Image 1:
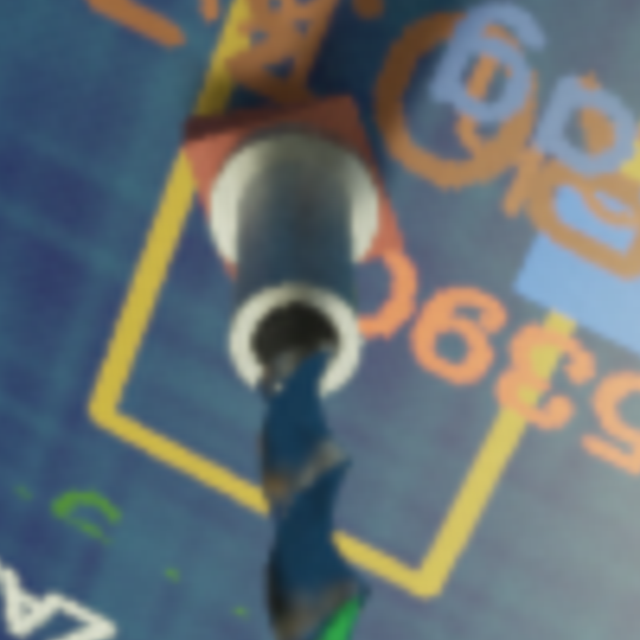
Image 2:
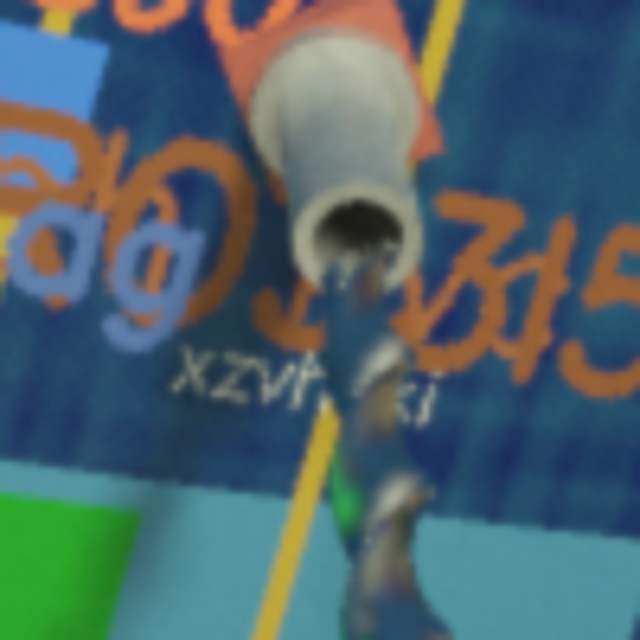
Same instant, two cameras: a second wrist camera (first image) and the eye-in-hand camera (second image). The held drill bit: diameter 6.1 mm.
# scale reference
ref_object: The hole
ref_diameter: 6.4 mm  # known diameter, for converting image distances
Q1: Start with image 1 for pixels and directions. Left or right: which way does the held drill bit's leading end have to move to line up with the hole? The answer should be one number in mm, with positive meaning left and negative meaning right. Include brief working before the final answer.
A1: Leading end at (297, 367), hole at (295, 342)
Gap along the axis ≈ 3.7 mm
Pushed straight in, it lands at (296, 342)
Its miss has a component of 1.2 px right
Scale that way ≈ 14.41 px/mm
Offset = 1.2 / 14.41 = 0.1 mm
So: 0.1
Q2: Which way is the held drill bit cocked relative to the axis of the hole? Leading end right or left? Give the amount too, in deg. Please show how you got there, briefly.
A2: Leading end at (297, 367)
30 mm back along its center line: (319, 608)
If it were straight, that would be at (299, 609)
The difference has a component of 19.4 px right
At about 17.37 px/mm, that's 19.4 / 17.37 = 1.1 mm
Its back end leans asin(1.1 / 30) = 2° that way, so its leading end points left
So: 2° left
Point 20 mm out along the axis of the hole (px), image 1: (297, 490)
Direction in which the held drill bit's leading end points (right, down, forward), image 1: [-0.03, -0.35, 0.94]
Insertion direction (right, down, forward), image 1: [0.00, -0.36, 0.93]
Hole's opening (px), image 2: (358, 241)
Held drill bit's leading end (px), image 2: (361, 266)
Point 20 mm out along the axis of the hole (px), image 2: (383, 383)
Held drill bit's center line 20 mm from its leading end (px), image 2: (375, 415)
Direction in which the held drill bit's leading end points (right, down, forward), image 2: [-0.03, -0.35, 0.94]
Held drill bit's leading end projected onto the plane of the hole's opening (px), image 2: (356, 242)
